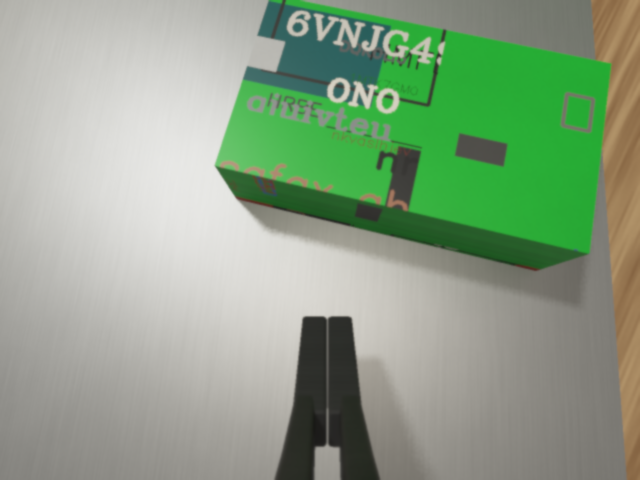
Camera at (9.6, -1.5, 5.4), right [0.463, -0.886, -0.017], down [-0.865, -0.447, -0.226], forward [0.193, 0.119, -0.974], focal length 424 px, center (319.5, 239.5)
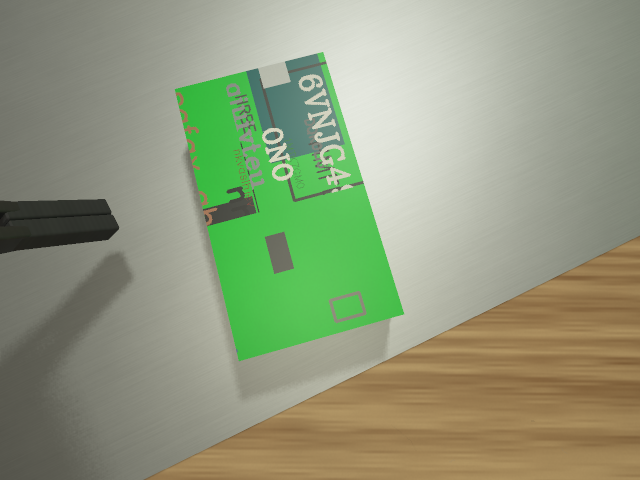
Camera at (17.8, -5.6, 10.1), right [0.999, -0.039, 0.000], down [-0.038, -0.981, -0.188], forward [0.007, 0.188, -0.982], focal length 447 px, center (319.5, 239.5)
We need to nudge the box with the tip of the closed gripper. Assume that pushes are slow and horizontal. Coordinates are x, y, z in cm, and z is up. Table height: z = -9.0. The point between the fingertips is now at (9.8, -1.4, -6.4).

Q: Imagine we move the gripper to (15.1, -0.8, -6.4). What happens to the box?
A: It slides along with almost no turn.

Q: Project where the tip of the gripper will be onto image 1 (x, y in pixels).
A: (392, 162)
